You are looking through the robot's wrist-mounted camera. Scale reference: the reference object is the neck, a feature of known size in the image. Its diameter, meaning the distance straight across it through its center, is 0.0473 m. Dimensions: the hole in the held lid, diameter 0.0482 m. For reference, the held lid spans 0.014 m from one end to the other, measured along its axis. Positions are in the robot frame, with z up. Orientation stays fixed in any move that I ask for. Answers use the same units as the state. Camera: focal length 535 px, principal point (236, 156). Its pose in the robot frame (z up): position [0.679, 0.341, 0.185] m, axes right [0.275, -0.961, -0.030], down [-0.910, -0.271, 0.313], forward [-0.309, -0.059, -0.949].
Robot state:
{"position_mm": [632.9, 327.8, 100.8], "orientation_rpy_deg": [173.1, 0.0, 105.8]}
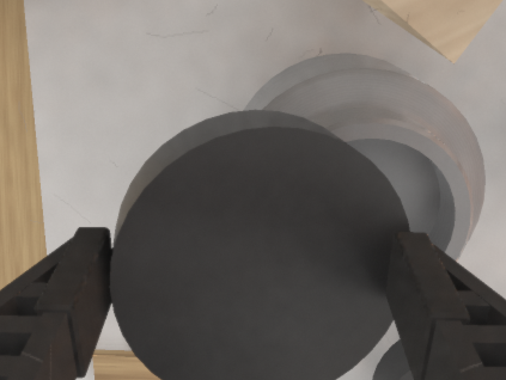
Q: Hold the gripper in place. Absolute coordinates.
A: [632.9, 327.8, 100.8]

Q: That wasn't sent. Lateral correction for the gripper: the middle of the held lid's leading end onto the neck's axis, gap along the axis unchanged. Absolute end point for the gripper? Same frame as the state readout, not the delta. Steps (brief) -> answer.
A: Now at [632.9, 327.8, 100.8]
Move by [4.7, -24.7, 0.0]
x: 632.9 + 4.7 = 637.6
y: 327.8 - 24.7 = 303.1
z: 100.8 + 0.0 = 100.8
Answer: [637.6, 303.1, 100.8]
